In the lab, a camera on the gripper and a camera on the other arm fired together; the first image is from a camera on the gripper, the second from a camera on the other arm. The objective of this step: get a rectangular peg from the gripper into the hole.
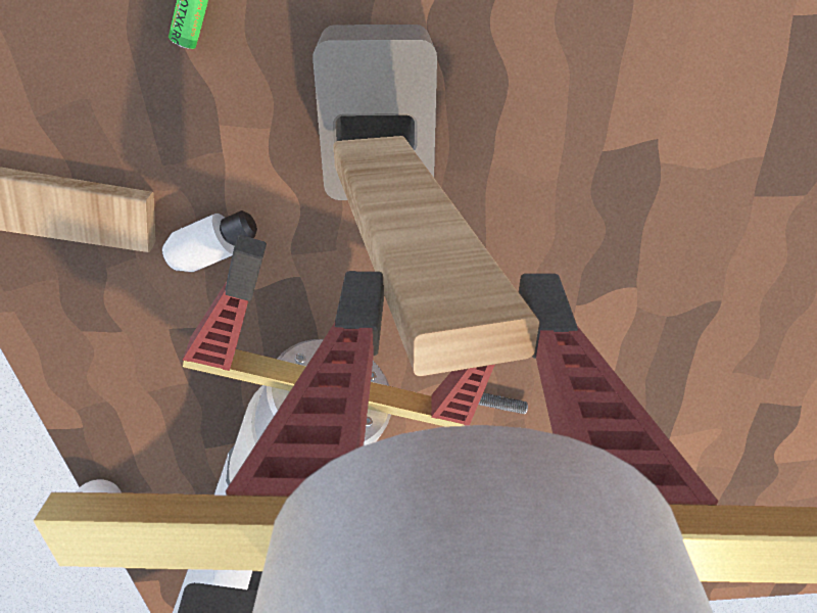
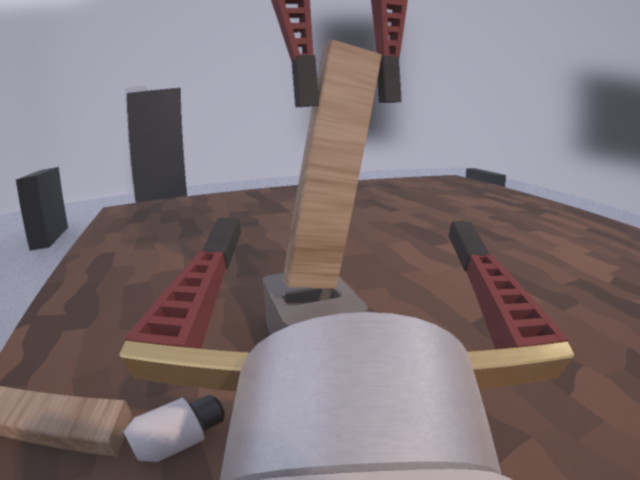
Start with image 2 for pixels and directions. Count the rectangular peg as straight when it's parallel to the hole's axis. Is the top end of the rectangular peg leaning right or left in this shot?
Right.

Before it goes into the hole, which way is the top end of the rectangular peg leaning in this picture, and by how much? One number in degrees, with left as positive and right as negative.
-11°

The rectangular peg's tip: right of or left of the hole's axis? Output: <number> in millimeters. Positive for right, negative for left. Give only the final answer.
-0.8

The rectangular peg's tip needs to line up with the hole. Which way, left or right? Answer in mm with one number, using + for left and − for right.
-0.8

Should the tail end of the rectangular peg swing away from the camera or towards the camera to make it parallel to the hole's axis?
towards

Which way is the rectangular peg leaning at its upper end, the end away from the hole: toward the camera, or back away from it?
Back away from it

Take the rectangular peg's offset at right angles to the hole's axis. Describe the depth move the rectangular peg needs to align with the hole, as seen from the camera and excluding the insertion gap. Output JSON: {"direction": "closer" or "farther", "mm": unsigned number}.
{"direction": "farther", "mm": 4.5}

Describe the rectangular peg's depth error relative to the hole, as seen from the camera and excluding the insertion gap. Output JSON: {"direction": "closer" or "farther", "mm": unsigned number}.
{"direction": "closer", "mm": 4.5}

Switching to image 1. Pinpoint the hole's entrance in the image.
(375, 134)

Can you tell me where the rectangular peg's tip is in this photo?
(370, 153)

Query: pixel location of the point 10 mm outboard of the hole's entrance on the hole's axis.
(375, 143)

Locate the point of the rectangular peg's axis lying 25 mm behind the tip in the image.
(383, 177)

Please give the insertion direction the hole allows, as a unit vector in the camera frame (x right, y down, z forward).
[-0.04, -0.56, 0.82]

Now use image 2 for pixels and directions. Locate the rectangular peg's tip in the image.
(309, 283)

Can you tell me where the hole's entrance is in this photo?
(311, 294)

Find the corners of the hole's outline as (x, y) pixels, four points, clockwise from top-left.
(281, 293), (332, 285), (342, 296), (288, 305)

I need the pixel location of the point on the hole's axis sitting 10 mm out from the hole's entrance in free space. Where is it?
(311, 278)

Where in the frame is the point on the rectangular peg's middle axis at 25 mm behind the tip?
(318, 238)

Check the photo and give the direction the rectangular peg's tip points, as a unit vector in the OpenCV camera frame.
[-0.18, 0.95, 0.26]

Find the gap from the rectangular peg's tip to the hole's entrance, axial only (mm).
9.3

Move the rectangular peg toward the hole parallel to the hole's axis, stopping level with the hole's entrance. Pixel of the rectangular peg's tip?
(310, 298)

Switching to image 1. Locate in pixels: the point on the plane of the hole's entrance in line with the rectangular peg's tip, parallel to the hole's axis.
(370, 144)
